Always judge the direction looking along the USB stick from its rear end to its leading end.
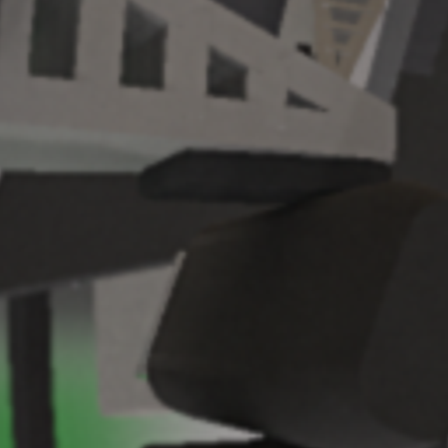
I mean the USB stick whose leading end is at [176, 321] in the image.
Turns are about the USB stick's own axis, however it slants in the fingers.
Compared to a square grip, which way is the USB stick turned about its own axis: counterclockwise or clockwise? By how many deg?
Clockwise, 22°
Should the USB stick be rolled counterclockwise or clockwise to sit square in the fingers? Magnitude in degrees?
Counterclockwise, 22°
